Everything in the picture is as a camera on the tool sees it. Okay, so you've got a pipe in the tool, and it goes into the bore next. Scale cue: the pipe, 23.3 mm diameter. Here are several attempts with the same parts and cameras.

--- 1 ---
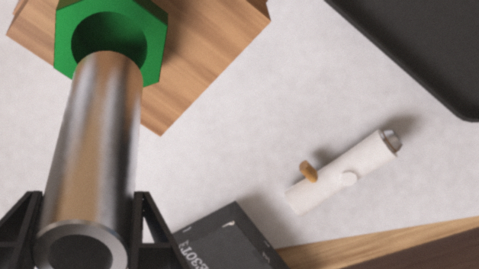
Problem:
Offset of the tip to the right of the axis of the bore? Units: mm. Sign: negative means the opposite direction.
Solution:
2
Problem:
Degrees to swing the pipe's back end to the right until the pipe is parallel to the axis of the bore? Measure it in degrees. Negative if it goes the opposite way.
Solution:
0
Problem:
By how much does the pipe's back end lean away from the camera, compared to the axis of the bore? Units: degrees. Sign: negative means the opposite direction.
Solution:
0
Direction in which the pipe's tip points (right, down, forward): [0.02, -0.64, 0.77]

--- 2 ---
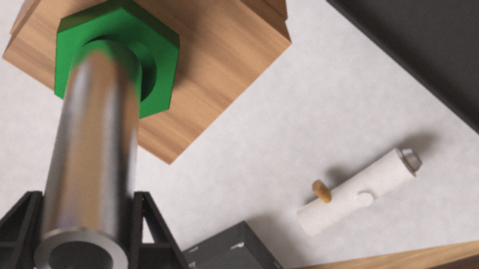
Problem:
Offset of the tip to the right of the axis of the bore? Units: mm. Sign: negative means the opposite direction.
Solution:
-3
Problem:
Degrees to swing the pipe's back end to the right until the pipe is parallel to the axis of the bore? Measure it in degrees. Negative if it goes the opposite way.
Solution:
-1
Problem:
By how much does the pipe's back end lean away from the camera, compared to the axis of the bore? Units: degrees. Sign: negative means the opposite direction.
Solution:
4
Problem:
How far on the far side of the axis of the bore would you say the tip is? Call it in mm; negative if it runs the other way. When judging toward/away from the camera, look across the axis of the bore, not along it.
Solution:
-1
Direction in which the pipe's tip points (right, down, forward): [0.01, -0.69, 0.72]

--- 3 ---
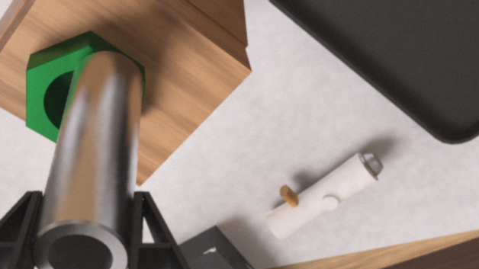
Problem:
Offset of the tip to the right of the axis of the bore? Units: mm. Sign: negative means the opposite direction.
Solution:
7
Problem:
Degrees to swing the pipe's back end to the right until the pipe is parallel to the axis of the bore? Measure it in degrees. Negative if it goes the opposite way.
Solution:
3
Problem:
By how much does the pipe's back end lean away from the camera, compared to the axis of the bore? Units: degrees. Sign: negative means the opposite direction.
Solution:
-1
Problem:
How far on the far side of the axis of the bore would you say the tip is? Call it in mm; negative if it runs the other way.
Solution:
-11
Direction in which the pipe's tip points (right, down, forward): [0.01, -0.64, 0.77]

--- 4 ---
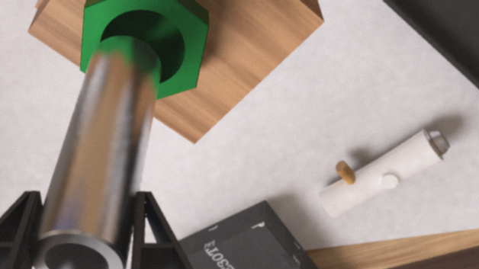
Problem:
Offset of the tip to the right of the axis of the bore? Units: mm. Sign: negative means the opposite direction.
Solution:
-4
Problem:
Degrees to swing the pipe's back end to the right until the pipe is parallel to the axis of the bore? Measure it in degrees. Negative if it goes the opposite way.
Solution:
3
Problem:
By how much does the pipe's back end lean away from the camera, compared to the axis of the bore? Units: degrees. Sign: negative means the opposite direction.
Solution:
4
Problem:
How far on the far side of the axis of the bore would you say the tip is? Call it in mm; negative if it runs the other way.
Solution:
5
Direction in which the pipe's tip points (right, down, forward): [0.10, -0.71, 0.70]

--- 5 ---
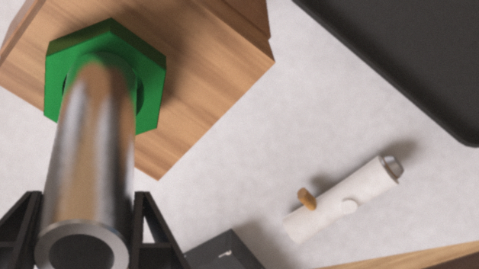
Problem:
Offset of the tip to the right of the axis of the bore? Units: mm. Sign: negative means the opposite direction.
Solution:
-1
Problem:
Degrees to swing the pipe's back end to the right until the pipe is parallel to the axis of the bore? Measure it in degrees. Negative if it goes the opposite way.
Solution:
0
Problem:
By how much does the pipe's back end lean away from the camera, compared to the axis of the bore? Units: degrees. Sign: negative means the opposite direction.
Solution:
0
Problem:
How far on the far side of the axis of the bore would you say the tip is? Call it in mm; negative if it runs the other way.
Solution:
-4
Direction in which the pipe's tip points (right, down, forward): [-0.01, -0.63, 0.77]
